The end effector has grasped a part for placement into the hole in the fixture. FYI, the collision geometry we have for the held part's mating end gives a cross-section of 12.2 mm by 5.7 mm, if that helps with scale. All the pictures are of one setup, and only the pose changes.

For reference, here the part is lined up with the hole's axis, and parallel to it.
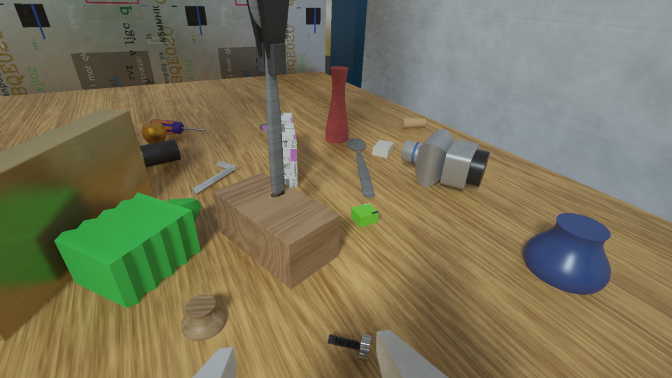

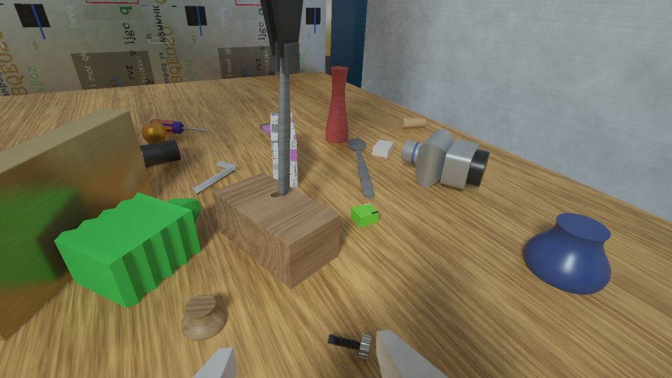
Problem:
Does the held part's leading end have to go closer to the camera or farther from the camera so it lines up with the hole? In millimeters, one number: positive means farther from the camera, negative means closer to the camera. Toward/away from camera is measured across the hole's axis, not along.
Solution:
+3
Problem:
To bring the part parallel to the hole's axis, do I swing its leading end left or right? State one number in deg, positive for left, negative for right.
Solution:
-3
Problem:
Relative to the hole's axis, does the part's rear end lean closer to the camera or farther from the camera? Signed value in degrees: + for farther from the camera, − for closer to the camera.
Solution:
+3

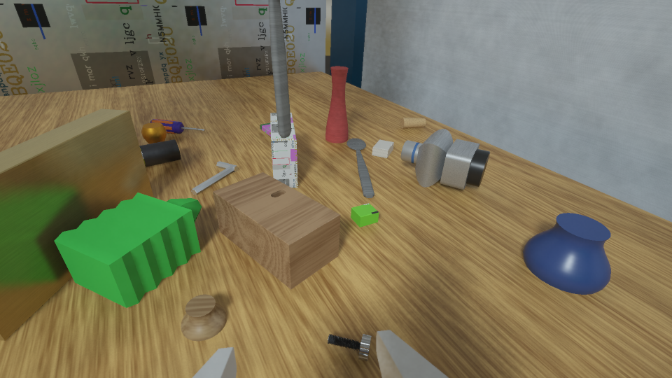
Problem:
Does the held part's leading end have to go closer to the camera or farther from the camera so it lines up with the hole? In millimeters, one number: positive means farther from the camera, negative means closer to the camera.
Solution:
-6
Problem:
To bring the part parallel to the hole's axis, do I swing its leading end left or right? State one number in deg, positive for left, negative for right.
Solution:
+2
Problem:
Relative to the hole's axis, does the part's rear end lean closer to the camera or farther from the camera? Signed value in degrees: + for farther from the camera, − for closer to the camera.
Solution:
+1

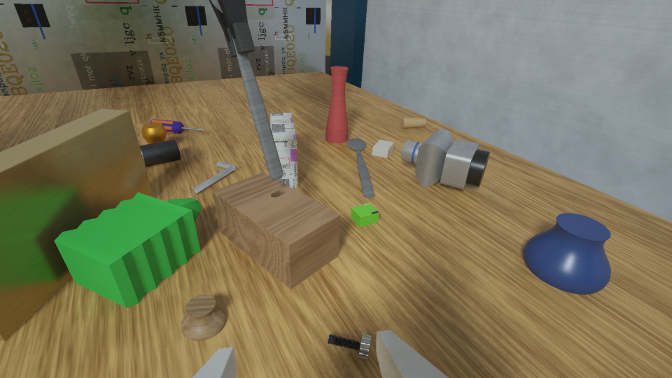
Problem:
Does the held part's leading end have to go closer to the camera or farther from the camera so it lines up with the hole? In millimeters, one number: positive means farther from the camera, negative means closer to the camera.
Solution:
0
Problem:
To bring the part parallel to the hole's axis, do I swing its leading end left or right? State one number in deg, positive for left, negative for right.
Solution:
+12
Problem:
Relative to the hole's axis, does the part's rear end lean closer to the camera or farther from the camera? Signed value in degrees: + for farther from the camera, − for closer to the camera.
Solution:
+15

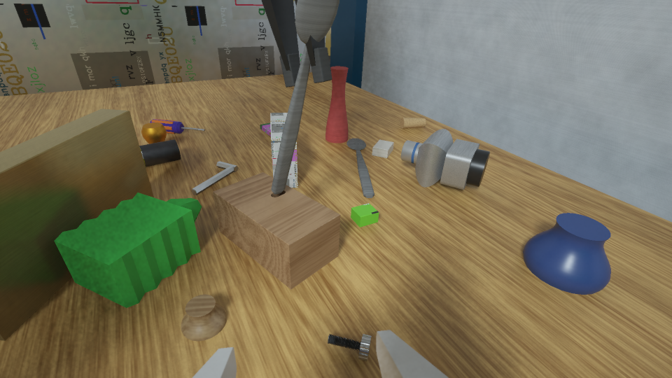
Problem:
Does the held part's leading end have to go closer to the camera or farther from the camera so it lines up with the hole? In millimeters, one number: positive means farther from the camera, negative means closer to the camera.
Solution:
+3
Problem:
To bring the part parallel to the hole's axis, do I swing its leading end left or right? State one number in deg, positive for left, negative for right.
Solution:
-11
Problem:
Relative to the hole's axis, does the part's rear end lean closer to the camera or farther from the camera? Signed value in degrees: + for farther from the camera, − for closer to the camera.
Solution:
-14

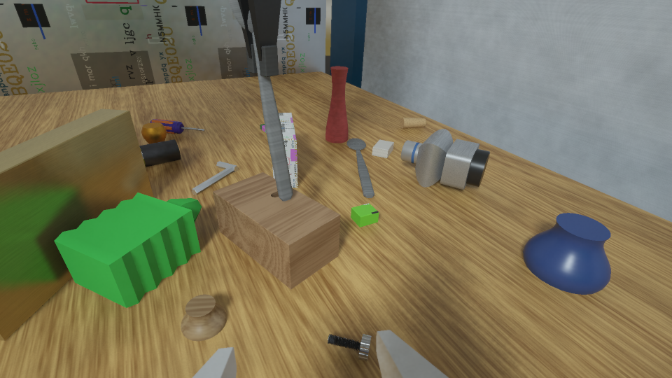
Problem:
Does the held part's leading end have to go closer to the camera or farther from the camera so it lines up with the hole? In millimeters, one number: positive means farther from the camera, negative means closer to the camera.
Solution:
+11
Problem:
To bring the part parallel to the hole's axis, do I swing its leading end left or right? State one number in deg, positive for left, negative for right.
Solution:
+7
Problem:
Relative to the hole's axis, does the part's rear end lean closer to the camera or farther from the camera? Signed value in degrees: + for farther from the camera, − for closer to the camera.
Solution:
+8

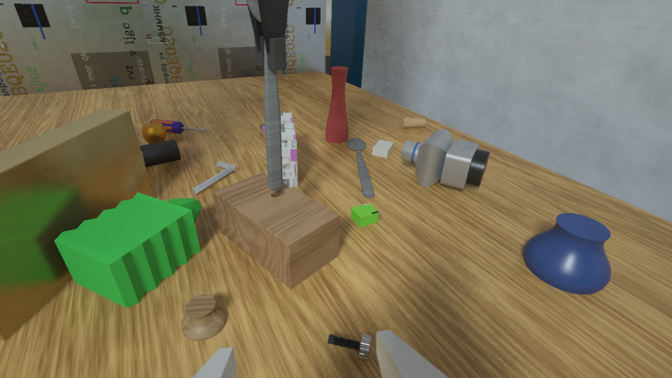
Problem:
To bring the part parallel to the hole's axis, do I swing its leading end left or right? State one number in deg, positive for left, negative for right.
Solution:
-1
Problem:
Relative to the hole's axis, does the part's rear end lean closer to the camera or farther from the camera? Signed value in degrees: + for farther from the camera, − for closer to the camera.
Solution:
-2

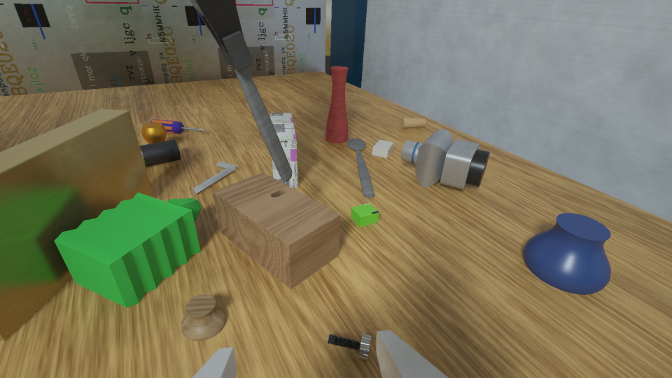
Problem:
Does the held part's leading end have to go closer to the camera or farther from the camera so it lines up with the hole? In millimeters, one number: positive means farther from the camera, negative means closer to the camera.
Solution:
+4
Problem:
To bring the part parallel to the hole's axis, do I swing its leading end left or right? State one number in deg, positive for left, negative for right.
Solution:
+16
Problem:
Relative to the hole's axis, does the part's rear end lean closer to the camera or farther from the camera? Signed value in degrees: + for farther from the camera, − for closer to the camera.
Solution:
-12
